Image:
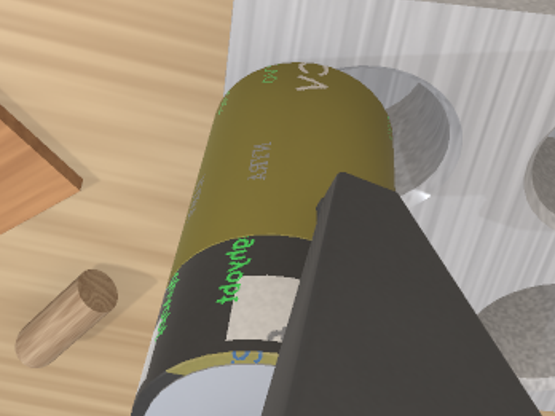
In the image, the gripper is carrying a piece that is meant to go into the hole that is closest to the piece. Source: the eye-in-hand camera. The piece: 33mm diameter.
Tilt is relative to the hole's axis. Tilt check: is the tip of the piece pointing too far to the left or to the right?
right

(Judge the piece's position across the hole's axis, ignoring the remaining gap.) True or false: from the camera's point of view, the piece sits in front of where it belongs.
True

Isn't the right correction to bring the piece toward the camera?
No

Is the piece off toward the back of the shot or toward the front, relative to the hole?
Toward the front

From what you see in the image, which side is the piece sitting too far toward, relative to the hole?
The left

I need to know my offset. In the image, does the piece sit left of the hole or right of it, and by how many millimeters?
Left of it, 10.7 mm

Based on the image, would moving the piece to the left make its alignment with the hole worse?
Yes

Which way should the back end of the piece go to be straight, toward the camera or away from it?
Away from the camera, by 4°.

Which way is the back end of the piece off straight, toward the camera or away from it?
Toward the camera, by 4°.
